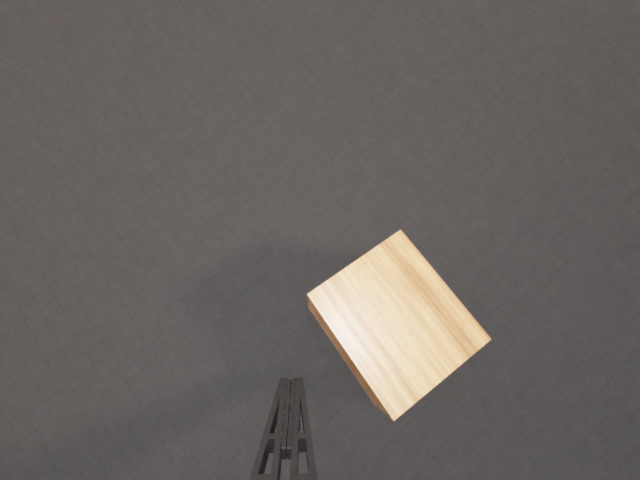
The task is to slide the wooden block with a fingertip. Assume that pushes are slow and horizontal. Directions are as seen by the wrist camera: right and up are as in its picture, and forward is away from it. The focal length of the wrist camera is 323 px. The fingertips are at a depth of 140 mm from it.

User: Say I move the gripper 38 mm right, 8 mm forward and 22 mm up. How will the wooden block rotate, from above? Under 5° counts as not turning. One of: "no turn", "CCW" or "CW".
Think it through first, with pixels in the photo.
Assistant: The push goes from (291, 382) to (375, 326).
In the photo, it goes mostly right.
The center of mass is at (386, 321). Projected to the push's height, it's at (382, 322).
The push's line passes through the center of mass.
Pushing right, through the center of mass, slides it with almost no turn.
Answer: no turn
